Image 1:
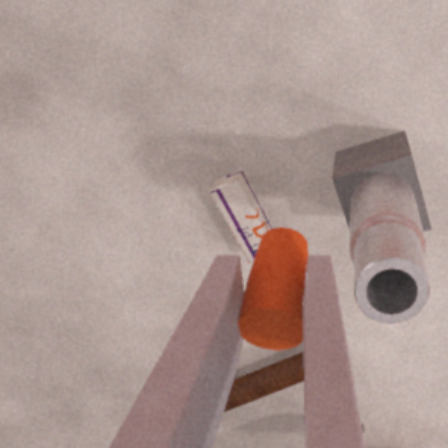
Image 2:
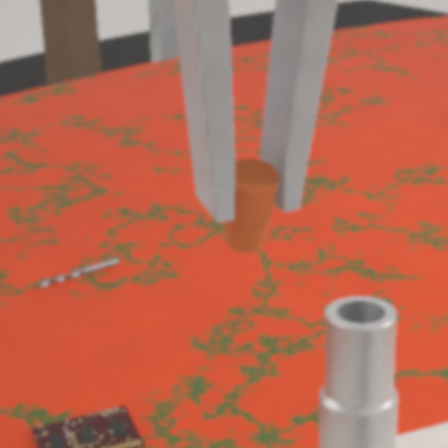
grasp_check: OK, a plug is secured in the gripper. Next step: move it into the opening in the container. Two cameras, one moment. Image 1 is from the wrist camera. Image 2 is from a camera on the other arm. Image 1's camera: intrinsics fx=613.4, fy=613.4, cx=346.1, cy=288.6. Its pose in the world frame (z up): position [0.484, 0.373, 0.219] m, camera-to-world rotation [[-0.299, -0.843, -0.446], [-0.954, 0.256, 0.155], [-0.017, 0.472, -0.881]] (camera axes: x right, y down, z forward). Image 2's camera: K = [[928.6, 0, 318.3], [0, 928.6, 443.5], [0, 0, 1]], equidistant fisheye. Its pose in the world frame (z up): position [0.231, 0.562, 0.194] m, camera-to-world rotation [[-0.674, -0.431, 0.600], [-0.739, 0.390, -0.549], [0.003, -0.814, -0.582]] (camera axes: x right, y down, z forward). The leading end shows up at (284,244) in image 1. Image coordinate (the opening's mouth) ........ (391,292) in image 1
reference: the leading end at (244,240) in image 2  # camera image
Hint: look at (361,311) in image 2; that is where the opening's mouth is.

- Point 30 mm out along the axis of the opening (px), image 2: (363,217)
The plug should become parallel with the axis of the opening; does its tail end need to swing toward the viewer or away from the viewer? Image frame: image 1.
Toward
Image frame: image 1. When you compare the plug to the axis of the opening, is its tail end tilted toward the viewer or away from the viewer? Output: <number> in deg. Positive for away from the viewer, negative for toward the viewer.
22
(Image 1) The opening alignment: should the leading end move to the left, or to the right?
Right
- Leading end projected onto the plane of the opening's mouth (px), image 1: (291,214)
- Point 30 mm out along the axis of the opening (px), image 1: (398,352)
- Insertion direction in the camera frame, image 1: [0.02, -0.47, 0.88]
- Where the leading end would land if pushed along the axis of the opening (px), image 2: (246,297)
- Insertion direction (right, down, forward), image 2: [0.00, 0.81, 0.58]
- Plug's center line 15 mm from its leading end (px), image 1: (277,293)
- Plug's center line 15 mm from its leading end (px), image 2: (248,202)
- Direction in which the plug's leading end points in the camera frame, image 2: [-0.14, 0.55, 0.82]
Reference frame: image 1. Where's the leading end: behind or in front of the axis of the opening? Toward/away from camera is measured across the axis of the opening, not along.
In front
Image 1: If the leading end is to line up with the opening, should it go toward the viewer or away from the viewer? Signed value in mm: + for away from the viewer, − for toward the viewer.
21.6
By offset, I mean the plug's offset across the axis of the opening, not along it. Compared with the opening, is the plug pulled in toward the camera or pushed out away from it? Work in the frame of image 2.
Pushed out
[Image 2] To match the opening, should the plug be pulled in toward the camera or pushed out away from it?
Pulled in
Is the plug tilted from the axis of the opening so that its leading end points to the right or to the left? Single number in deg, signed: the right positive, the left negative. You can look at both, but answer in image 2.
-8
